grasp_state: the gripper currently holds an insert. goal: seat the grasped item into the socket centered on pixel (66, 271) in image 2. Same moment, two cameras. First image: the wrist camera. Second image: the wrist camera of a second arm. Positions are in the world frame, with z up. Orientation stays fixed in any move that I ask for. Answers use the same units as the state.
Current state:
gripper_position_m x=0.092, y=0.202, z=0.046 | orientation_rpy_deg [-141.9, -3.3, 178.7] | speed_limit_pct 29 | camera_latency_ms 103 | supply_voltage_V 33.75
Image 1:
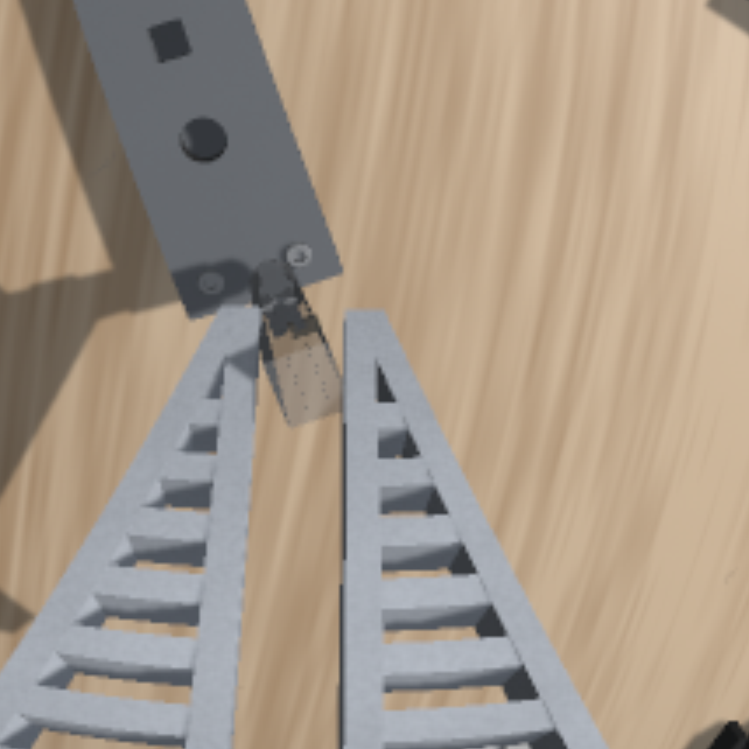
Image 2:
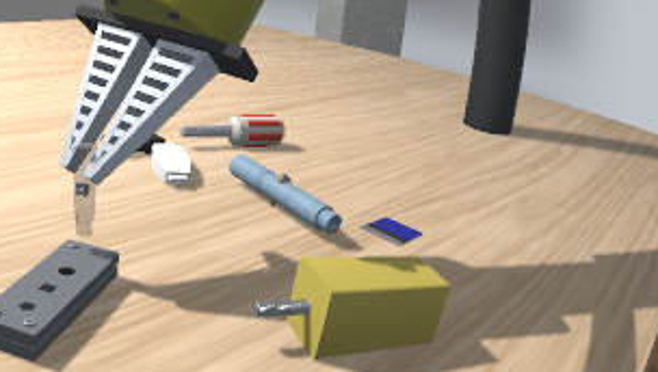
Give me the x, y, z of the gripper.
x=0.092, y=0.202, z=0.046
